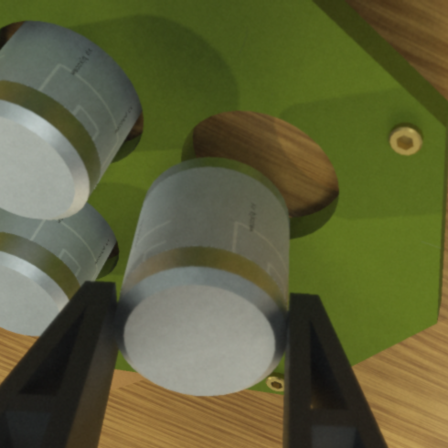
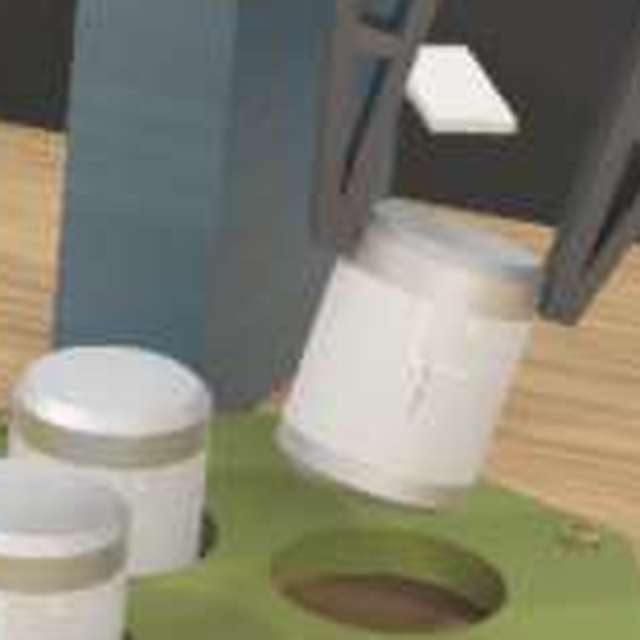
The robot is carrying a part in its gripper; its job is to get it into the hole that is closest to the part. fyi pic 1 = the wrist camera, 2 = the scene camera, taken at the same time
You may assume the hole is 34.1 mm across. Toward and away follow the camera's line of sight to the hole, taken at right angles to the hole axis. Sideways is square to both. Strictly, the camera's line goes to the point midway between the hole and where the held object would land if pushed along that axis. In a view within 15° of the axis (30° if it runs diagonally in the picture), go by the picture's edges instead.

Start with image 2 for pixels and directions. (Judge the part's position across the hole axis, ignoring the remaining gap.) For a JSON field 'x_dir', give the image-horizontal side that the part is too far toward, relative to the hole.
left
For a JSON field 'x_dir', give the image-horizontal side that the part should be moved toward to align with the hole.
right
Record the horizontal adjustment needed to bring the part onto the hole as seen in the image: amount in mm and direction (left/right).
5 mm right
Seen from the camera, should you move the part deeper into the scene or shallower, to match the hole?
Shallower
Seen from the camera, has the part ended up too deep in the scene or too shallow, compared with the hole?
Too deep
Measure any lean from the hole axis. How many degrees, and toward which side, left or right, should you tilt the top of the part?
13 degrees, left
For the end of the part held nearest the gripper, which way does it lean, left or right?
right
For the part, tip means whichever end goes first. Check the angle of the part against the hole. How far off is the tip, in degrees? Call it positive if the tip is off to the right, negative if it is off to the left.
-13°
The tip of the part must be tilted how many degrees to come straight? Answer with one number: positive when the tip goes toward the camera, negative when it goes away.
-12°
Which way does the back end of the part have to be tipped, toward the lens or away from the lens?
Toward the lens
